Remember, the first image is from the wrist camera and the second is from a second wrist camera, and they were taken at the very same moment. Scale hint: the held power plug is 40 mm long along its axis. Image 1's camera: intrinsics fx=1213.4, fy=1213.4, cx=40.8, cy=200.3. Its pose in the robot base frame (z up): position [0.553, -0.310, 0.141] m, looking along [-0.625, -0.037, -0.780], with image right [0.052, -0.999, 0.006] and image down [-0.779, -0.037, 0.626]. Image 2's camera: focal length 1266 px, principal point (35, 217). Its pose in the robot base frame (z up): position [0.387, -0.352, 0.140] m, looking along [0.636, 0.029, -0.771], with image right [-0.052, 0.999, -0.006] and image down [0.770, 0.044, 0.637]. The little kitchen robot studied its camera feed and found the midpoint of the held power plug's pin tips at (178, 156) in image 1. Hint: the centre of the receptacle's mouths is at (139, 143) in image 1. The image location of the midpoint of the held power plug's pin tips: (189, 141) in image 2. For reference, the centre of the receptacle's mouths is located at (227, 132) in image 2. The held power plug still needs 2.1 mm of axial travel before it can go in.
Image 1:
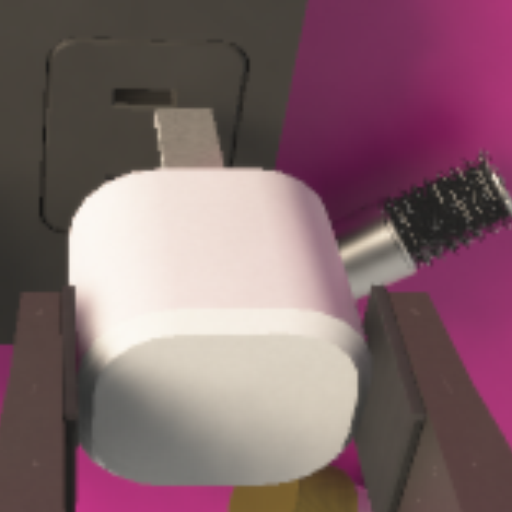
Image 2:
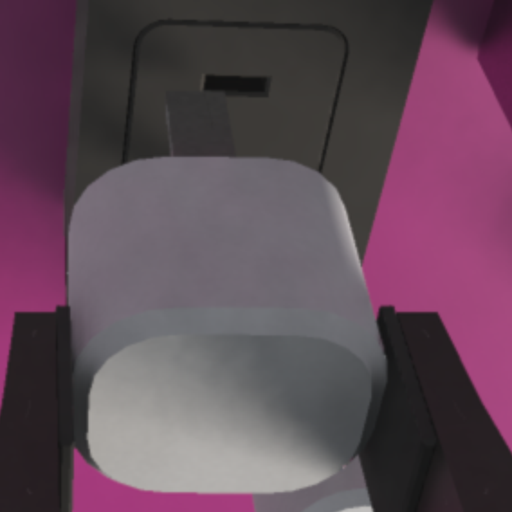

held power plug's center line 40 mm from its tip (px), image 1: (222, 412)
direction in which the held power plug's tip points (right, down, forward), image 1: [-0.01, -0.62, 0.78]
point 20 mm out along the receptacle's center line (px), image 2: (249, 249)
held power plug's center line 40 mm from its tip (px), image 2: (226, 416)
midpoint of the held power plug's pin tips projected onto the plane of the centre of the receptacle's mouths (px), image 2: (187, 130)
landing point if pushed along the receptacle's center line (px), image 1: (177, 145)

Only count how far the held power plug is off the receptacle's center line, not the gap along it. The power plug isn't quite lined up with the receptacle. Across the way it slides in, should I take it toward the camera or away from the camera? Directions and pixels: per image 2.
away

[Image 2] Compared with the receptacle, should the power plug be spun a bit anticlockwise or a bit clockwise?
clockwise

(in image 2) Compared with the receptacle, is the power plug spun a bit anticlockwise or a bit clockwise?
anticlockwise
